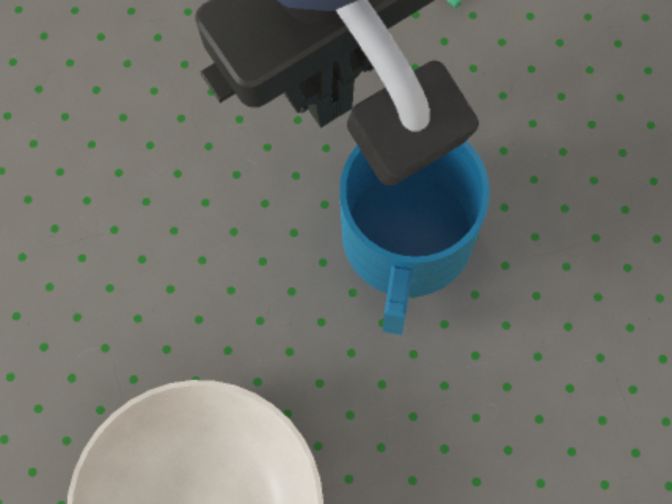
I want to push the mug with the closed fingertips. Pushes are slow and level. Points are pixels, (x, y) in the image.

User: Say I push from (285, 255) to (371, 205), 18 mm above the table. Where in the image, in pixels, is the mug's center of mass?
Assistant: (409, 225)

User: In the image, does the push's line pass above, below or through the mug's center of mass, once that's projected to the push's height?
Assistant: Above it

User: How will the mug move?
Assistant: It slides, and turns clockwise by about 45° (seen from above).
